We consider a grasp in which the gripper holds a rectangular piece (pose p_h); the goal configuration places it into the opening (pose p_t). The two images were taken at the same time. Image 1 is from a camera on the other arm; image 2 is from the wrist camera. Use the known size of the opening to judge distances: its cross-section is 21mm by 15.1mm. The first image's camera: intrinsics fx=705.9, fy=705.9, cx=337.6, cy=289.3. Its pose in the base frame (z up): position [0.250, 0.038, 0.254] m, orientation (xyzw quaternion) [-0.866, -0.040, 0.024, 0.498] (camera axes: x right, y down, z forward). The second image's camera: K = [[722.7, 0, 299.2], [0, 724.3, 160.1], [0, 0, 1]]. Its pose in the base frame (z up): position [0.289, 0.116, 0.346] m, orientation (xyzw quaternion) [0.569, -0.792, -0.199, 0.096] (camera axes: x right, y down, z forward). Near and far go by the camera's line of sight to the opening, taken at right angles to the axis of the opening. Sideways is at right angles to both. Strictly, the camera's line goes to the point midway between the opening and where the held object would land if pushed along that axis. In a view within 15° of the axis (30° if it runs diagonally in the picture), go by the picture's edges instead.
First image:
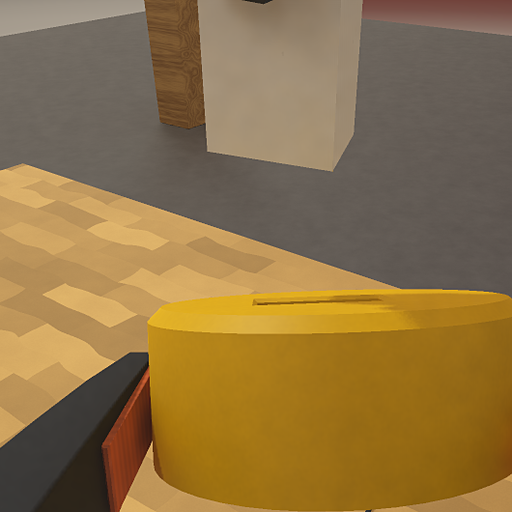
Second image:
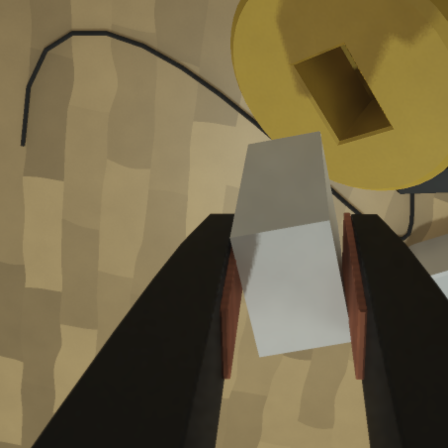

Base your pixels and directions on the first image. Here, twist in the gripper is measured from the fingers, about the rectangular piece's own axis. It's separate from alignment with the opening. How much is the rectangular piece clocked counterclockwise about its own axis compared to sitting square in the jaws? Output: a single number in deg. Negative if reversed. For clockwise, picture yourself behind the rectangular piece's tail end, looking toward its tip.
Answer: +11
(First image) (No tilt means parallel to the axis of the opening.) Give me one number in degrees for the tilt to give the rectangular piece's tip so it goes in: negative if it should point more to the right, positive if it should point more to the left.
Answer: -3°
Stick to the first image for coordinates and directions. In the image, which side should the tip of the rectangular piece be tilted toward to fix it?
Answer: Right
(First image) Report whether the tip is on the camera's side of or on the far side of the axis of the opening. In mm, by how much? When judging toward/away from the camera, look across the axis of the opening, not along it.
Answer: 1.1 mm to the far side
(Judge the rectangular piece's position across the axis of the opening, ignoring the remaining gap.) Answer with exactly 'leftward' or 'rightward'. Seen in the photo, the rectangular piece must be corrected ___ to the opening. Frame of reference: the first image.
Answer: rightward
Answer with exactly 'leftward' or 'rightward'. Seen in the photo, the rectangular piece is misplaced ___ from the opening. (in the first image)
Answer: leftward
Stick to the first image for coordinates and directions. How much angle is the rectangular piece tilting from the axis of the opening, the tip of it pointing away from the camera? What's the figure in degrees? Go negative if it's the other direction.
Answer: +34
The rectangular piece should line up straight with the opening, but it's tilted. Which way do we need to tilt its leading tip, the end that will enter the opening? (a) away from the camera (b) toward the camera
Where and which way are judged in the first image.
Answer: b
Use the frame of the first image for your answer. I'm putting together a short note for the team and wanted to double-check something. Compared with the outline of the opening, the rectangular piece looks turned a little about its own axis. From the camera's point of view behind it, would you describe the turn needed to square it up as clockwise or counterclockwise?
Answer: Counterclockwise
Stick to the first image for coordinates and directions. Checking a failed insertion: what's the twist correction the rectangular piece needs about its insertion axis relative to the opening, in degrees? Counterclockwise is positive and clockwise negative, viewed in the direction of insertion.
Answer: 20°
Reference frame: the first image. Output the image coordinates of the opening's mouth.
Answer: (321, 299)
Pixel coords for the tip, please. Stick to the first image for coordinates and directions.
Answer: (283, 142)
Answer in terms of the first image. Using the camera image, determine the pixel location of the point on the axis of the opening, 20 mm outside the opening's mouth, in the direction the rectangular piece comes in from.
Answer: (317, 176)
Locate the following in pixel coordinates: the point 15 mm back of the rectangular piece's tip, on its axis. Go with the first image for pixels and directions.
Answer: (283, 50)
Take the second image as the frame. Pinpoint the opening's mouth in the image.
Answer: (340, 96)
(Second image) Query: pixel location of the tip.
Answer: (293, 184)
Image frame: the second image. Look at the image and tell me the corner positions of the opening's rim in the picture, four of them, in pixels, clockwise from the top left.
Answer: (292, 66), (343, 45), (390, 127), (338, 142)
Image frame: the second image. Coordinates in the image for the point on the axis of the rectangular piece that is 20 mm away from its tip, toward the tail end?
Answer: (293, 227)
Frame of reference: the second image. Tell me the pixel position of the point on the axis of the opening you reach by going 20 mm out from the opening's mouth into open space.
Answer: (298, 146)
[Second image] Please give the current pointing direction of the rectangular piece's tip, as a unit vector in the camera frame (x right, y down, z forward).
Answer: [-0.01, -0.34, 0.94]
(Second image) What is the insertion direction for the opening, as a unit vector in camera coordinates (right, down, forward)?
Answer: [0.47, -0.56, 0.68]
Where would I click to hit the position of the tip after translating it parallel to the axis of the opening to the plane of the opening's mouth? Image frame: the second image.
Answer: (347, 118)
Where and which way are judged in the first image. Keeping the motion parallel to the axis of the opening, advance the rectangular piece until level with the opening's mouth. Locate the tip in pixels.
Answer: (288, 300)
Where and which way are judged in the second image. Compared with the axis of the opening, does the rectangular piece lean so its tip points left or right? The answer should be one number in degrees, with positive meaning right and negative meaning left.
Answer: -13
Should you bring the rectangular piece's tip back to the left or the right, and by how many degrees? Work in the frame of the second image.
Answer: The right, 13°
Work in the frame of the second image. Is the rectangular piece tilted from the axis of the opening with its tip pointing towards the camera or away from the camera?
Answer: away
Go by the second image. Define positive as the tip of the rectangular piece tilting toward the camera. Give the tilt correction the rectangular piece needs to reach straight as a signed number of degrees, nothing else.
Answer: 32
